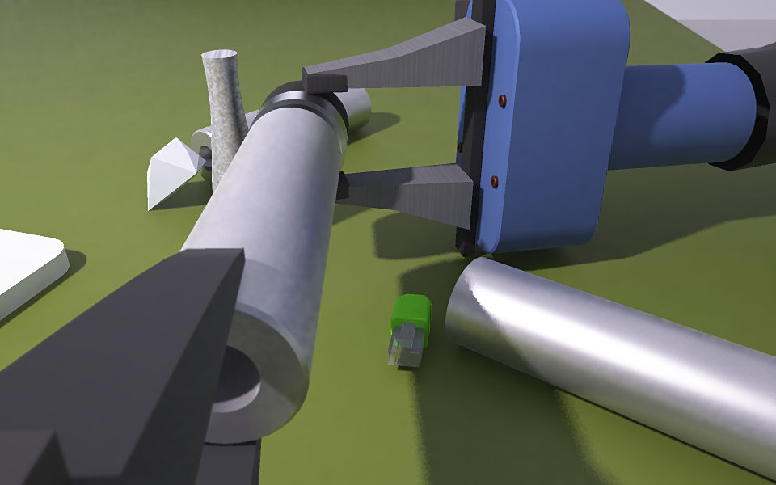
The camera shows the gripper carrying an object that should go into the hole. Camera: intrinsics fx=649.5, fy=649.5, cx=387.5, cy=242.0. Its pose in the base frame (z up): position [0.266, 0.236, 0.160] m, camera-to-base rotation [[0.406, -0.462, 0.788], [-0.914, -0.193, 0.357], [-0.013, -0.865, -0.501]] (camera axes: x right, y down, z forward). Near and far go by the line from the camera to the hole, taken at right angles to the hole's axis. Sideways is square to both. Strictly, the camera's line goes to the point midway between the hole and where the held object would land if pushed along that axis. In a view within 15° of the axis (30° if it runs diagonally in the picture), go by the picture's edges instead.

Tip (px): [293, 154]
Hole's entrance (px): [296, 148]
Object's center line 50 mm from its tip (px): [273, 213]
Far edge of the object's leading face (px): [279, 196]
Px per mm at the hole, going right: 2.6
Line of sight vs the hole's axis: 20 degrees
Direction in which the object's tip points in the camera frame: [-0.02, -0.46, 0.89]
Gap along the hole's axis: 22.0 mm
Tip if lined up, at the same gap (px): [290, 168]
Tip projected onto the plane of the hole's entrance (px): [299, 135]
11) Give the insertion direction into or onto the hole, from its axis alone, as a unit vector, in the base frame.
[0.91, 0.42, -0.05]
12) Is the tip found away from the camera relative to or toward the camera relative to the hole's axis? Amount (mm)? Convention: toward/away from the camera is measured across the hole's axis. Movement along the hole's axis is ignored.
Toward, 5.3 mm
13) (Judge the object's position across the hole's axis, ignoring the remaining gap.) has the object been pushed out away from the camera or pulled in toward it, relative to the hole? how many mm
pulled in toward the camera, 5.3 mm
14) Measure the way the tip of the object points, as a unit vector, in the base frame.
[0.91, 0.42, -0.05]
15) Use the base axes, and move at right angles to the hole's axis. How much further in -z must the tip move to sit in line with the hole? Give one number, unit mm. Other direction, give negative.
5.1
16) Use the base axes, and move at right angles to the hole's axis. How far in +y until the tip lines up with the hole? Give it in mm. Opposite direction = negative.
1.3
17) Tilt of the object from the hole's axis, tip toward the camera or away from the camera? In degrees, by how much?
0 degrees
